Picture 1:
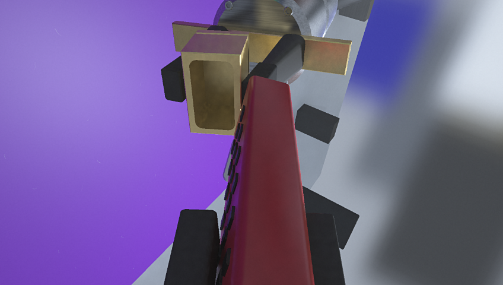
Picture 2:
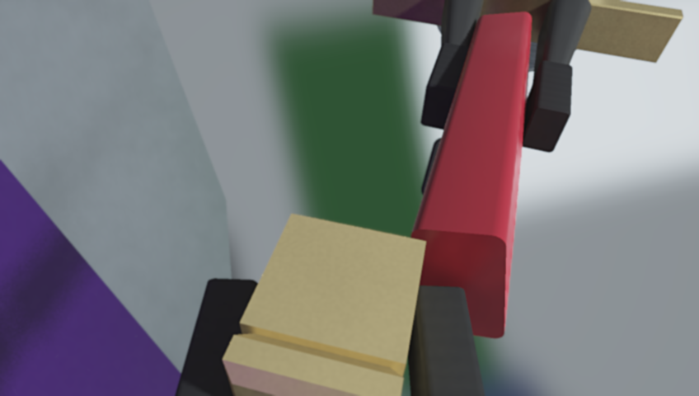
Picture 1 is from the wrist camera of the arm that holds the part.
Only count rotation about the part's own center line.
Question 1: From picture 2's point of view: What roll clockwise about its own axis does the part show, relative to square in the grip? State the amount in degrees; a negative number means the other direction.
-14

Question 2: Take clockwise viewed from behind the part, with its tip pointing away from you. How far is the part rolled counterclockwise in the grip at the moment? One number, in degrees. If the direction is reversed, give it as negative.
-14

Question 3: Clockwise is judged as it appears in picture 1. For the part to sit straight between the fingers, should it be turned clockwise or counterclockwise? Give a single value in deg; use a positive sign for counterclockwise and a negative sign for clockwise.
+14

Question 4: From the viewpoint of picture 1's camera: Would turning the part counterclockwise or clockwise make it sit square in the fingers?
counterclockwise
